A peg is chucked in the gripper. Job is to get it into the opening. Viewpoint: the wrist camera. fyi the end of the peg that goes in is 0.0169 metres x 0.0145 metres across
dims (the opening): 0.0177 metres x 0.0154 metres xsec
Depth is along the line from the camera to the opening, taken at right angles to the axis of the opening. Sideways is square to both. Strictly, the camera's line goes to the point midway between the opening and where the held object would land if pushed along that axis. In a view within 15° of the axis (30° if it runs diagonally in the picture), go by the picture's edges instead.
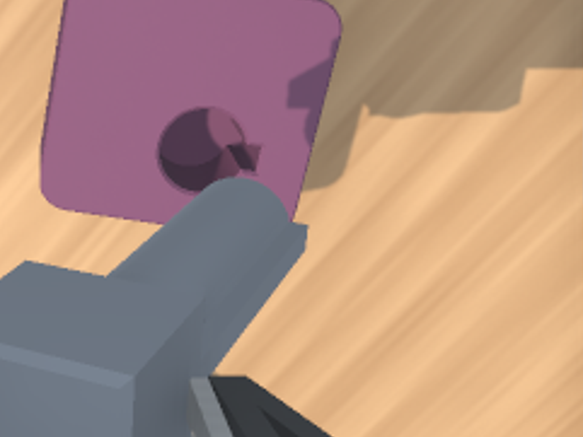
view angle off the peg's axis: 25.8°
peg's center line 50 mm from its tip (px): (95, 376)
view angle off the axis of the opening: 17.4°
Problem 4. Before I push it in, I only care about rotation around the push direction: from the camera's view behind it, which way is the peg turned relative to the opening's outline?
Counterclockwise
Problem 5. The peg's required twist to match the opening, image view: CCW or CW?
CW
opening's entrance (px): (203, 152)
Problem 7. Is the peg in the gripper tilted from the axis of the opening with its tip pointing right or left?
right
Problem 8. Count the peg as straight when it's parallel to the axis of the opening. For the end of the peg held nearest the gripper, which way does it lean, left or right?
left
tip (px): (239, 225)
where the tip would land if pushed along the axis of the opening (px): (202, 151)
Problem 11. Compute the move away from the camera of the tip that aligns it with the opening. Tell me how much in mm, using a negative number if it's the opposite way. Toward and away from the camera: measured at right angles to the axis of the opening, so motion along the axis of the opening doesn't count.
0.2
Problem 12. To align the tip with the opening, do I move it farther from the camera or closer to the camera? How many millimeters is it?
farther, 0.2 mm
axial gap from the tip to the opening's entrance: 40.1 mm
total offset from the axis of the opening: 0.2 mm
